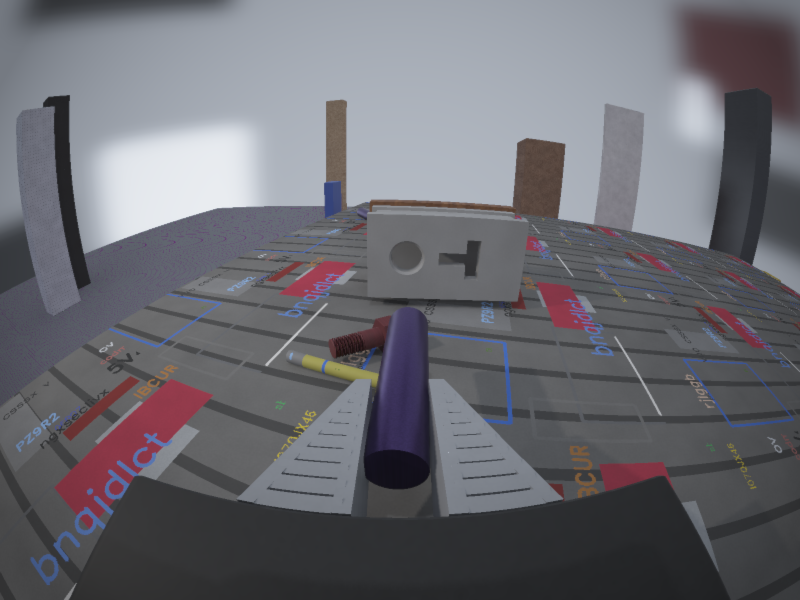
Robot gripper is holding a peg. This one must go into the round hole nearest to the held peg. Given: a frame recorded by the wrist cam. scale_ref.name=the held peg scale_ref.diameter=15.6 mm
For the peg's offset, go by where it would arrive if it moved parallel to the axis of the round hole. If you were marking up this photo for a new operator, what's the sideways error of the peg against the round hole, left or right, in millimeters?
Right, 1.3 mm

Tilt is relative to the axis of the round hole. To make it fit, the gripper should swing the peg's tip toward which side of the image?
Left

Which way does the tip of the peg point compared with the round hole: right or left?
Right

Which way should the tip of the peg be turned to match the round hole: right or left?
Left

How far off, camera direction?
4.2 mm too far from the camera.

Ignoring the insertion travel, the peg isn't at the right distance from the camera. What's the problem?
It's too far from the camera.
